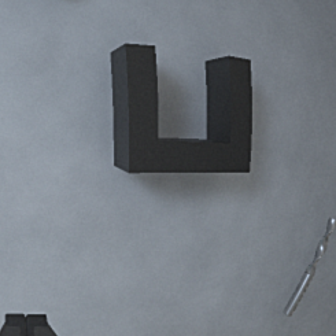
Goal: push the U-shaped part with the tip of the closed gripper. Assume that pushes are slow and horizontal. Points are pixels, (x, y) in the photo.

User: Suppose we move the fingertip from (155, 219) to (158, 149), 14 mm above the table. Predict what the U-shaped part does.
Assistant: It slides, and turns clockwise by about 10° (seen from above).
